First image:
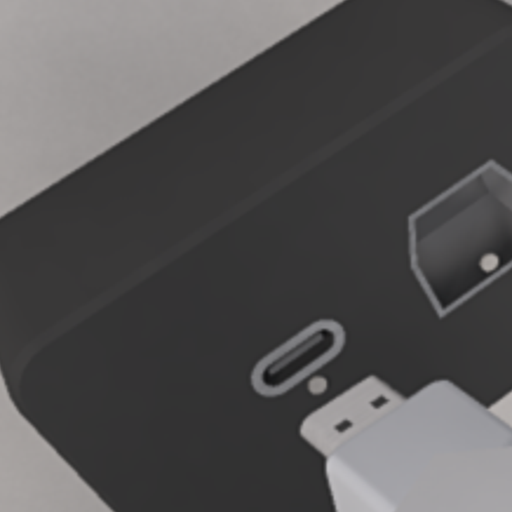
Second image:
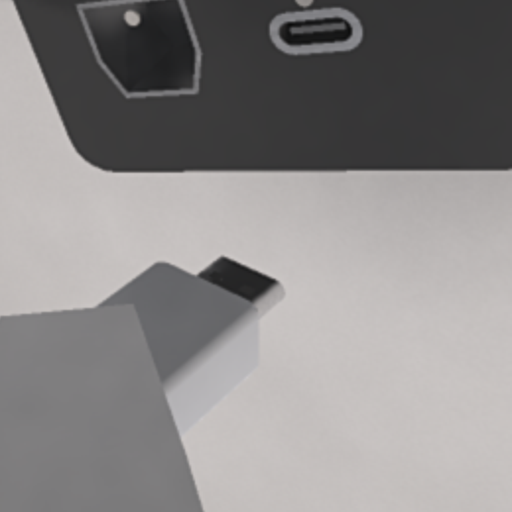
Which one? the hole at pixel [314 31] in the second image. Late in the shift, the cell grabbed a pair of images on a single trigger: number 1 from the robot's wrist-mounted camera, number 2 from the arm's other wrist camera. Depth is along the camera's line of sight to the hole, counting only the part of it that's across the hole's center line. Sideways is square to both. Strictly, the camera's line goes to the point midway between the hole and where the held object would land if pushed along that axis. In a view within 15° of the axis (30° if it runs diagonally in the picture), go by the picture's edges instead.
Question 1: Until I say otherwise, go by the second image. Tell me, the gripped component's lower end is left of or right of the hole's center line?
Right
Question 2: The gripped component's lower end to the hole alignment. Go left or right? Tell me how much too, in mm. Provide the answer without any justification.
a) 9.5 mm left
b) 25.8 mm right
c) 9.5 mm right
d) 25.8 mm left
a
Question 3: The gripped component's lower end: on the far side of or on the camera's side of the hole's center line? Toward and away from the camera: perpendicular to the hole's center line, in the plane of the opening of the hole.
Far side
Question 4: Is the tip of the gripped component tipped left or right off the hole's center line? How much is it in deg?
Right, 13°
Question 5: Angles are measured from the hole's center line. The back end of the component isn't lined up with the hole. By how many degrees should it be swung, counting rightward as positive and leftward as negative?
+13°
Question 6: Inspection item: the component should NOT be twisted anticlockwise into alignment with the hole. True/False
False
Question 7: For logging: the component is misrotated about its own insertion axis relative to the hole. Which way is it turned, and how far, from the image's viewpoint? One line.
clockwise 15 degrees
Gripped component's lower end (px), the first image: [340, 405]
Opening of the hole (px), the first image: [298, 357]
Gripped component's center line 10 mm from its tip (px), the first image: [414, 466]
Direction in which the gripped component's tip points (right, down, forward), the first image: [-0.69, -0.38, 0.62]
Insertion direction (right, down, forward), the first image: [-0.51, -0.40, 0.76]
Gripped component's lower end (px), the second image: [251, 276]
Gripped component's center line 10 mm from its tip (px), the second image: [188, 327]
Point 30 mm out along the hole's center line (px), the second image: [198, 178]
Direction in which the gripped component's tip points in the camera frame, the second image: [0.69, -0.39, 0.61]
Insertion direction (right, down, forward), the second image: [0.51, -0.51, 0.69]
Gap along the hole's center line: 26.9 mm
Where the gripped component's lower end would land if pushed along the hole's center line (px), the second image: [343, 135]
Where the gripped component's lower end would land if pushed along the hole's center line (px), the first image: [237, 266]
